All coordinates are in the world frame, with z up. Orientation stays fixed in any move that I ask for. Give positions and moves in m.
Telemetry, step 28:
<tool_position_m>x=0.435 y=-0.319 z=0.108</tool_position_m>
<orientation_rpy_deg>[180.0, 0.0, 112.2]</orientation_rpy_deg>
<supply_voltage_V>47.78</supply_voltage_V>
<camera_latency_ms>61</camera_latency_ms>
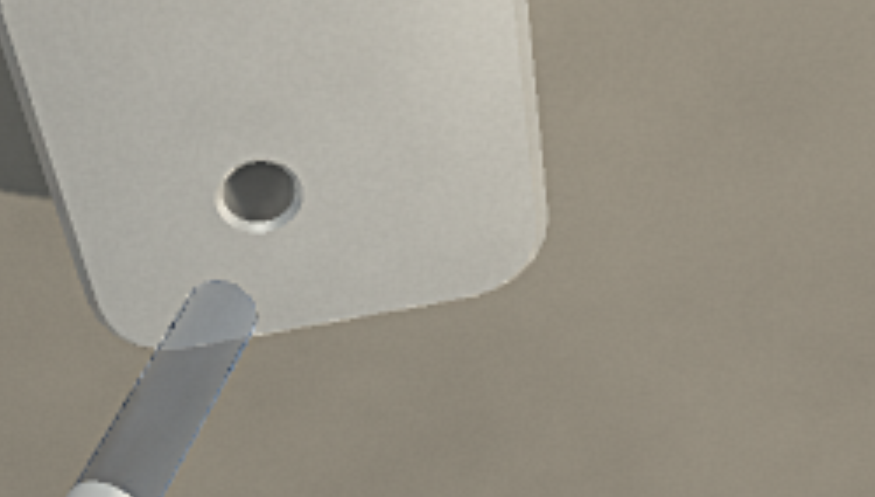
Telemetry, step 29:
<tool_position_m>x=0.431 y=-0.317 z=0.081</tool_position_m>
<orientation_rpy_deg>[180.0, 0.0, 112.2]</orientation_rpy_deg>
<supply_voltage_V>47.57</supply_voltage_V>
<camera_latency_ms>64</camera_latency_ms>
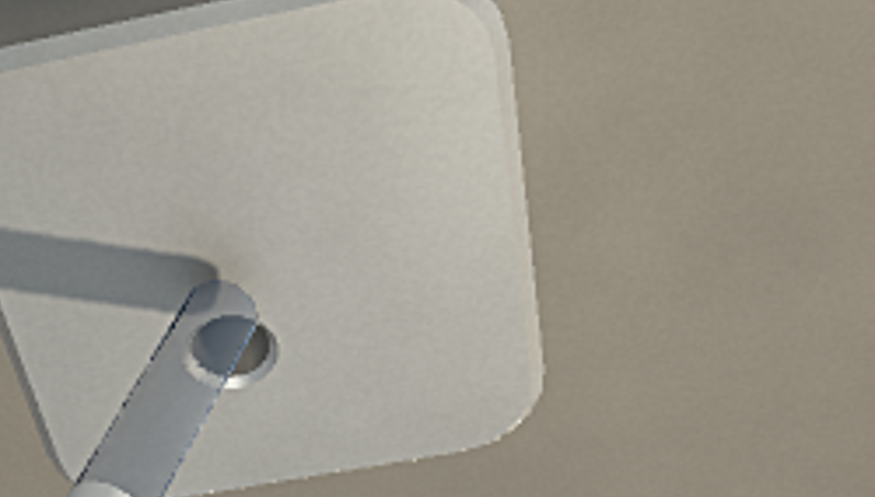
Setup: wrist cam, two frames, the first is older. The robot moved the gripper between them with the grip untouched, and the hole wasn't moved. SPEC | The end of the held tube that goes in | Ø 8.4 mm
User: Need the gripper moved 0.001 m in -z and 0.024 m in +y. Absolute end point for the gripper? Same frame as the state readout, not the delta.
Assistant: x=0.431 y=-0.293 z=0.080
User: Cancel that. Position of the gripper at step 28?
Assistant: x=0.435 y=-0.319 z=0.108
